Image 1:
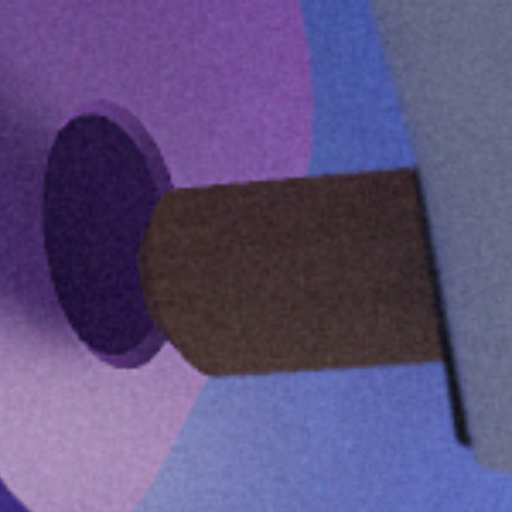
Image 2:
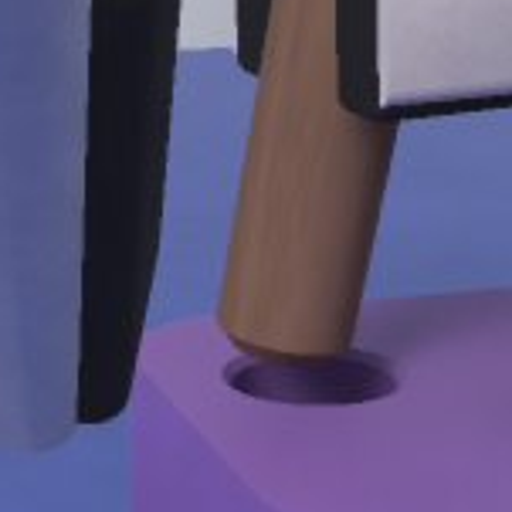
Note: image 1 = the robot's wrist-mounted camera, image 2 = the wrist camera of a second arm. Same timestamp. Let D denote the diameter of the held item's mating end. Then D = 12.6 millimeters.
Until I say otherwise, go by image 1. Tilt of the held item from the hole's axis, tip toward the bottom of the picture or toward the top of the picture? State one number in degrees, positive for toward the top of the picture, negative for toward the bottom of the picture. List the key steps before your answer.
Tip at (175, 288)
10 mm back along its center line: (308, 277)
If it were straight, that would be at (311, 302)
The difference has a component of 24.5 px toward the top of the picture
At about 15.06 px/mm, that's 24.5 / 15.06 = 1.6 mm
Its back end leans asin(1.6 / 10) = 9° that way, so its tip points toward the bottom of the picture
So: -9
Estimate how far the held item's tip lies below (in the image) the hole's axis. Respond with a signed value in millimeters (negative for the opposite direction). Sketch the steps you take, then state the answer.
Tip at (175, 288), hole at (121, 240)
Gap along the axis ≈ 2.7 mm
Pushed straight in, it lands at (138, 284)
Its miss has a component of 42.0 px toward the bottom of the picture
Scale that way ≈ 15.24 px/mm
Offset = 42.0 / 15.24 = 2.8 mm
So: 2.8
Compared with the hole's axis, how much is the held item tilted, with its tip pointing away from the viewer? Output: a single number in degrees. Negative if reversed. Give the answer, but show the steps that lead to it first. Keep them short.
If it were straight, the held item would be seen about 62° from end-on
It's seen about 61° from end-on
Its back end leans 62 - 61 = 1° toward the viewer, so its tip points away from the viewer
So: 1
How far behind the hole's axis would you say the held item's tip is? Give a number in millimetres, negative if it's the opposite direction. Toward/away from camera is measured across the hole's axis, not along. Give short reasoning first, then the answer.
Image 1: tip at (175, 288), hole at (121, 240)
Image 2: tip at (280, 348), hole at (314, 374)
Let g be the gap along the axis, d the offset away from image 1's camera, and s the offset downward in image 1
s ≈ 2.8 mm
In image 1 it looks 3.3 mm out along the axis: 0.86 g + 0.5 d - 0.01 s = 3.3
In image 2 it looks 2.2 mm out along the axis: 0.95 g - 0.31 d + 0.09 s = 2.2
Solving: g = 2.7 mm, d = 2.0 mm
So: 2.0
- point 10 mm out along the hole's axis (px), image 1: (261, 255)
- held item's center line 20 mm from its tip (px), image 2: (322, 134)
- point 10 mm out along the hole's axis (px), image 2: (317, 268)
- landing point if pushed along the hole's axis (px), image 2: (279, 377)
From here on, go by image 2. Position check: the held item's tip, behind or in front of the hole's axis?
in front
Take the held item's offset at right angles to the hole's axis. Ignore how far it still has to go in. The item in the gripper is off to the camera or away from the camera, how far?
To the camera, 1.0 mm.
